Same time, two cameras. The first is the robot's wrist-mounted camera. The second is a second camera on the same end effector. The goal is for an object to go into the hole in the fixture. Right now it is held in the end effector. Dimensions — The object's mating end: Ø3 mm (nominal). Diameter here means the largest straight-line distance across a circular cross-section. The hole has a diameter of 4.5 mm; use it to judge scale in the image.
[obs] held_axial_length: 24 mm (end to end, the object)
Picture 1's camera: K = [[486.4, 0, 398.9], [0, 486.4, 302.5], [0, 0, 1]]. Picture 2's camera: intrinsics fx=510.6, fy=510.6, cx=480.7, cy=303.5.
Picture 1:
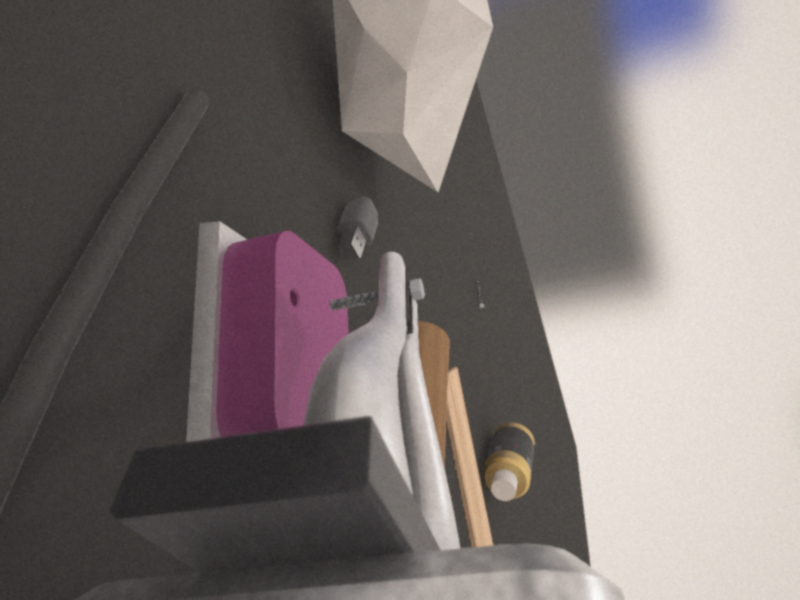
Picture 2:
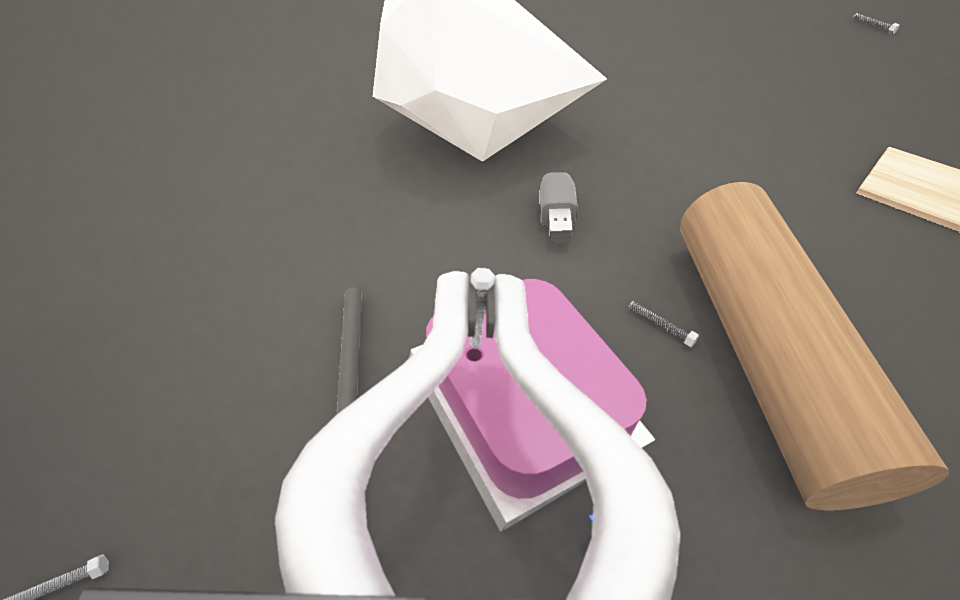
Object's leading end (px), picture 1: [331, 305]
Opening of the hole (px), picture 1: [295, 298]
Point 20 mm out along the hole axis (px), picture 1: [364, 285]
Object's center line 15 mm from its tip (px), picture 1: [387, 294]
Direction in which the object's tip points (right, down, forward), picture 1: [-0.97, 0.18, 0.17]
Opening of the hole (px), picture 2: [474, 353]
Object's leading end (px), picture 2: [475, 343]
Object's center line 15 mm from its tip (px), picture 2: [480, 302]
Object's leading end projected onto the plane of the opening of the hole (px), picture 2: [474, 369]
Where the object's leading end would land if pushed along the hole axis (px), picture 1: [290, 312]

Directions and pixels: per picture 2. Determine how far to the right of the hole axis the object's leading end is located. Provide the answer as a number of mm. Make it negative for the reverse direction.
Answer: 0.2

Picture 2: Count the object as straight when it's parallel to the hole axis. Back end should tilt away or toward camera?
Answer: toward

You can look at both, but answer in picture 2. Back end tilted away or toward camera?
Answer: away

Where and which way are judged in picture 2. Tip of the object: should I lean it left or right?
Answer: Right.

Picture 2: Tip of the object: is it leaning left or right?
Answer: Left.

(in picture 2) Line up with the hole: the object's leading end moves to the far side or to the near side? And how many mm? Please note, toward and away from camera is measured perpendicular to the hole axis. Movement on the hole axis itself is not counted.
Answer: 5.3 mm to the far side

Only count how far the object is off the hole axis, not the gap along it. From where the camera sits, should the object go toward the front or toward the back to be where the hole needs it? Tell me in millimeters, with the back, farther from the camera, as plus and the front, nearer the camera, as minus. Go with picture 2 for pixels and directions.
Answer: +5.3 mm
